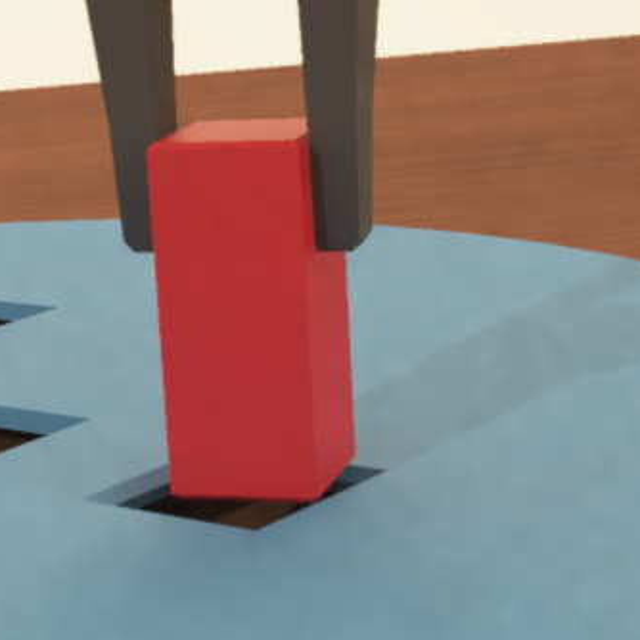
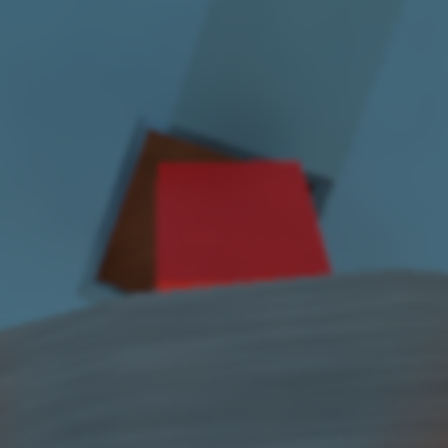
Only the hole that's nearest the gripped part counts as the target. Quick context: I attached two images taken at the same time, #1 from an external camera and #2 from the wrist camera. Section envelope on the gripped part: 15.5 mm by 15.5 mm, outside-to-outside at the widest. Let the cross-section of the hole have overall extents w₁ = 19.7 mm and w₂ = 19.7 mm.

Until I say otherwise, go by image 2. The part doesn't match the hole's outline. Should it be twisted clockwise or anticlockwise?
clockwise

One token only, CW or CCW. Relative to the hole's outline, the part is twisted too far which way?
CCW

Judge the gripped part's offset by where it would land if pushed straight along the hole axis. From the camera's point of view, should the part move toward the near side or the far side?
Toward the far side.

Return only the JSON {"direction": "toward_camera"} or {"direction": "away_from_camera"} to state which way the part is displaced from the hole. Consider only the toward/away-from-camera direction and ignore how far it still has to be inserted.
{"direction": "toward_camera"}

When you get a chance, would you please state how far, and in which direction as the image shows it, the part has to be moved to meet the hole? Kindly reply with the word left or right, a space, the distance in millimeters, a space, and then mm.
left 3.0 mm
